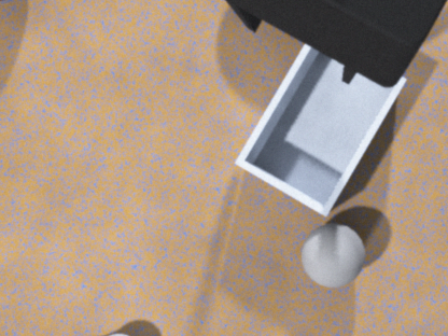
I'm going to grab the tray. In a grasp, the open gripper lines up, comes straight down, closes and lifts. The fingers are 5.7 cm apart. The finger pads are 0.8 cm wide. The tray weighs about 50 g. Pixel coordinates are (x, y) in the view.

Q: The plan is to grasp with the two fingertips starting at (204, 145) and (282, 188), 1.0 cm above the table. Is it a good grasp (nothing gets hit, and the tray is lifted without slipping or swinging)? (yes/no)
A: no
